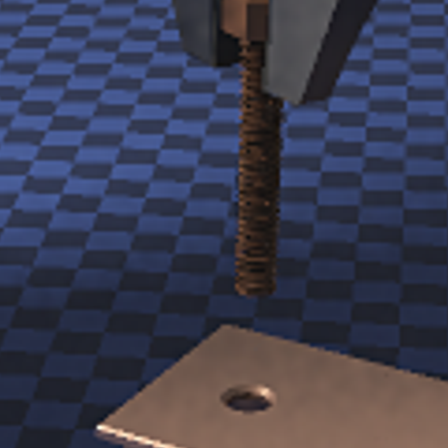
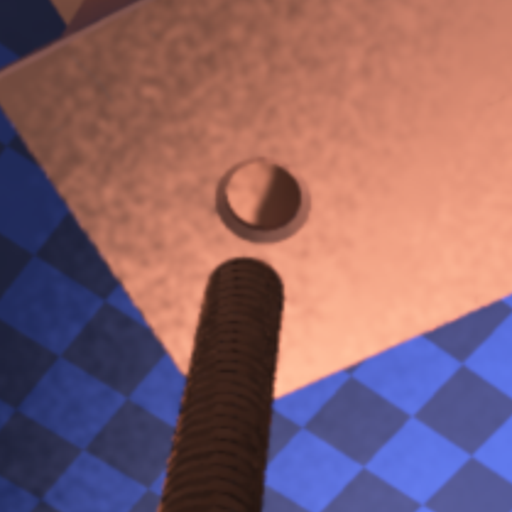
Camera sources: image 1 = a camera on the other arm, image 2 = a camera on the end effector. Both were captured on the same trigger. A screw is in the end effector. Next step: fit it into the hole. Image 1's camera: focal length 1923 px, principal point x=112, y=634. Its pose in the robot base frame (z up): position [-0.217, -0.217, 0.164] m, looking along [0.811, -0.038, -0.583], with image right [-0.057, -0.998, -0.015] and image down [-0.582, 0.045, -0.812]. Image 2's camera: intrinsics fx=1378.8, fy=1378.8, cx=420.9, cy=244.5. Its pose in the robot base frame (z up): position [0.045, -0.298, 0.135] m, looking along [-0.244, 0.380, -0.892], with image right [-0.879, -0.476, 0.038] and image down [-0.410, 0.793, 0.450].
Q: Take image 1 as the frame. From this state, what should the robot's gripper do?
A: Move the screw 0.5 mm left and 0.6 mm closer to the camera. Then push it straight in.
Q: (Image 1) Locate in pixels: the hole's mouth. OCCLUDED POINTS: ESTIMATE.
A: x=248, y=398
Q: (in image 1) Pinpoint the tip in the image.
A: x=255, y=289
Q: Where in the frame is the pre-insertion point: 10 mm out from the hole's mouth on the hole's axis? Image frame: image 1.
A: x=250, y=336
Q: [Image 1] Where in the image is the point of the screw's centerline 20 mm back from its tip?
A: x=259, y=154
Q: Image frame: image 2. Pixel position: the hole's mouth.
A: x=263, y=201
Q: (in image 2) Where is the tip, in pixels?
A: x=245, y=290
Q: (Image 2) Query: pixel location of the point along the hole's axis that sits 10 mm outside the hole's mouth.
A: x=255, y=254
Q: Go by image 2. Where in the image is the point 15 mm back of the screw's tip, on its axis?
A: x=227, y=402
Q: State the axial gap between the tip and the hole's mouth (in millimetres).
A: 17.2
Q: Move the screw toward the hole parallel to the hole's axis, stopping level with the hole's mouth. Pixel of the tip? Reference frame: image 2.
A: x=261, y=193
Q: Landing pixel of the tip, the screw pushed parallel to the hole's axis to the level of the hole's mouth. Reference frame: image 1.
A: x=252, y=396
